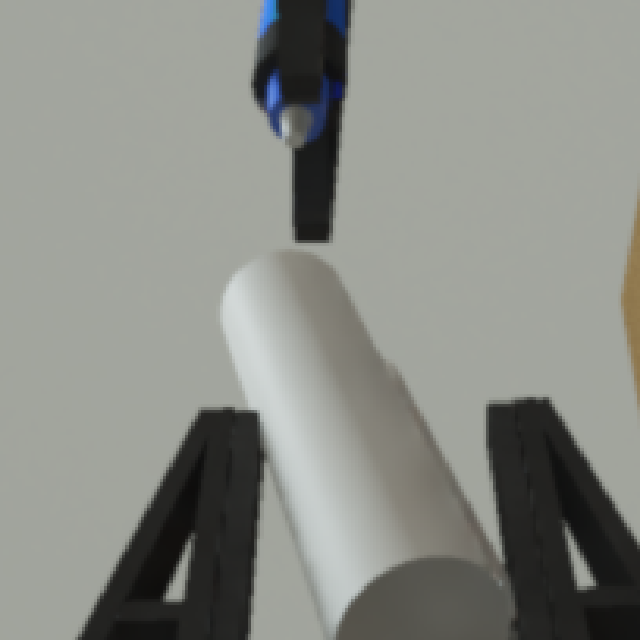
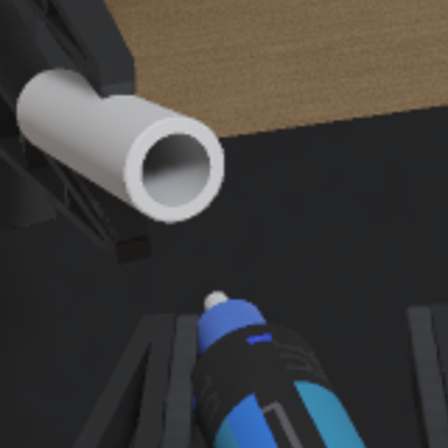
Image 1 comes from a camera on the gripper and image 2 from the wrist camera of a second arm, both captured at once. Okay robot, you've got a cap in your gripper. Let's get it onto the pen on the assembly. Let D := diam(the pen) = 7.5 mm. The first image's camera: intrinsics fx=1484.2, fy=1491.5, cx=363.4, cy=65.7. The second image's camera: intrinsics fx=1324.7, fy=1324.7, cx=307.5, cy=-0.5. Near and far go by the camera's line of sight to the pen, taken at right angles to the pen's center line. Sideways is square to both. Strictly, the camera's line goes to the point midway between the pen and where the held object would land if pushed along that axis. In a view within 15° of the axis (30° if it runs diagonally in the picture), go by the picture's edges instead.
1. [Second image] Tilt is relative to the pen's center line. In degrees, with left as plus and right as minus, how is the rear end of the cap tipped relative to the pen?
+14°

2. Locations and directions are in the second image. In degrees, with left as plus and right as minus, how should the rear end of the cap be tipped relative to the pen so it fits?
-14°

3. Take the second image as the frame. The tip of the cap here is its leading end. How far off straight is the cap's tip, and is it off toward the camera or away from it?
11°, toward the camera
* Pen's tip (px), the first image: (294, 140)
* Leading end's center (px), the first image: (283, 307)
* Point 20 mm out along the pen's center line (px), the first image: (285, 238)
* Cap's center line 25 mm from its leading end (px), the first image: (339, 438)
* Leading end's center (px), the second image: (176, 170)
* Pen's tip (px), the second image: (215, 302)
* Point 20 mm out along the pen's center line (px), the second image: (171, 207)
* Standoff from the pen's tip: 28 mm
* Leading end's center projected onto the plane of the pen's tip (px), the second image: (240, 297)
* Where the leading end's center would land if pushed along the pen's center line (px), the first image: (296, 159)

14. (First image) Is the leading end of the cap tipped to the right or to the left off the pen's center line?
Left
